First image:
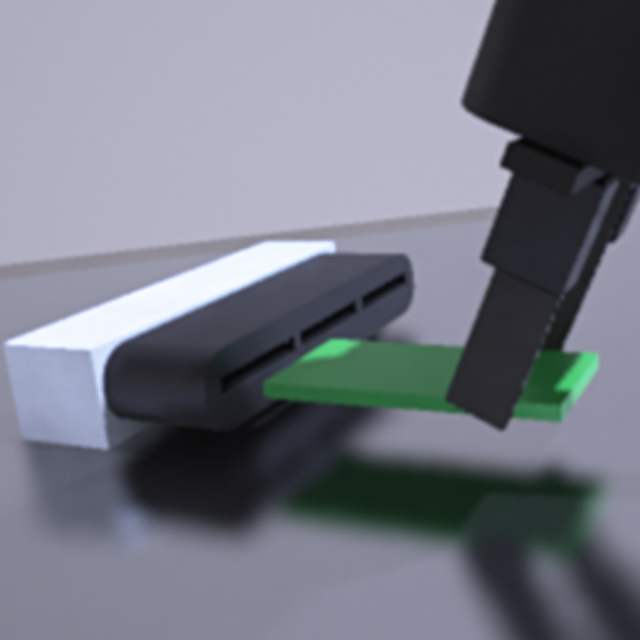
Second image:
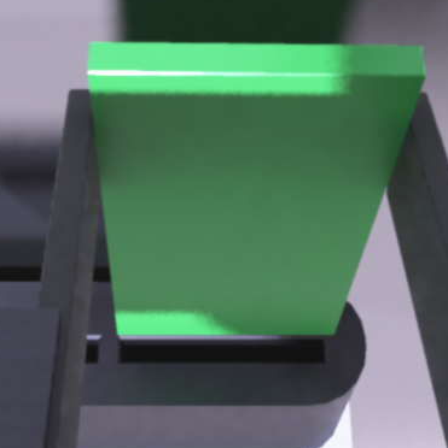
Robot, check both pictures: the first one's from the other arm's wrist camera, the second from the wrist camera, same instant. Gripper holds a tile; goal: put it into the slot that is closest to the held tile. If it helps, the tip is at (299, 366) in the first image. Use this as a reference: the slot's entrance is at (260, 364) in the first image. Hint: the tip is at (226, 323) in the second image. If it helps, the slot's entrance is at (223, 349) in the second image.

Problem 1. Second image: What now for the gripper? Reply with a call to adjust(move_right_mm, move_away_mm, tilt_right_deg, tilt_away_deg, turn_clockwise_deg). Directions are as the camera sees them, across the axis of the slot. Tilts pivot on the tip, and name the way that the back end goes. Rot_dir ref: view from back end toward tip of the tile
adjust(0.0, 0.0, 0, 0, 0)
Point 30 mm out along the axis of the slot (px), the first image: (339, 369)
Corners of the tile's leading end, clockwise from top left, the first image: (262, 382), (331, 339), (332, 352), (264, 397)
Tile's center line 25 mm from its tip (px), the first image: (367, 371)
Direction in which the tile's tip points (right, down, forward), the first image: [-0.91, -0.01, 0.42]
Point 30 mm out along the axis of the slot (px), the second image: (229, 294)
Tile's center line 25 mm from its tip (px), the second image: (231, 273)
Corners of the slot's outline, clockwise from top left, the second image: (120, 337), (324, 337), (325, 361), (119, 361)
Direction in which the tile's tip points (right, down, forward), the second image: [-0.04, 0.49, 0.87]
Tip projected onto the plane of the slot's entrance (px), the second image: (223, 349)
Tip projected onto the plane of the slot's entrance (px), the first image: (260, 364)
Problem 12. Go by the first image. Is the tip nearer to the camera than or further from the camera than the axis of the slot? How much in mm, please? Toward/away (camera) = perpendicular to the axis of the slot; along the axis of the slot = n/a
0.0 mm
